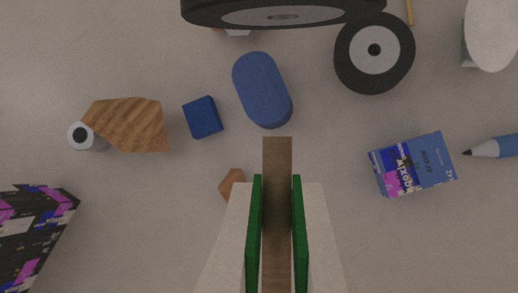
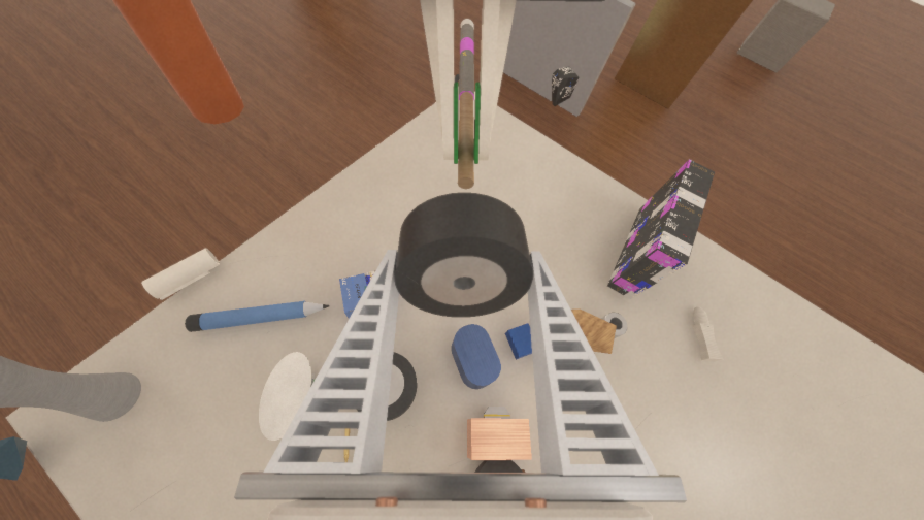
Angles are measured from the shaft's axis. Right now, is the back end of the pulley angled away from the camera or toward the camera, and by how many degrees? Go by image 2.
Toward the camera, 8 degrees
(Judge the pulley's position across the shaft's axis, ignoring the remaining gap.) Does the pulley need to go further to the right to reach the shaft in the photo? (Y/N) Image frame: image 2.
Y
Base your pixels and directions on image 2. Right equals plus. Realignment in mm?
1.1 mm
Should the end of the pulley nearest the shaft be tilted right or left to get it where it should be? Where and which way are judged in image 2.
right
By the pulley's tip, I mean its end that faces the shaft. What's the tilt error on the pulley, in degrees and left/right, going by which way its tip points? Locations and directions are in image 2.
2° left
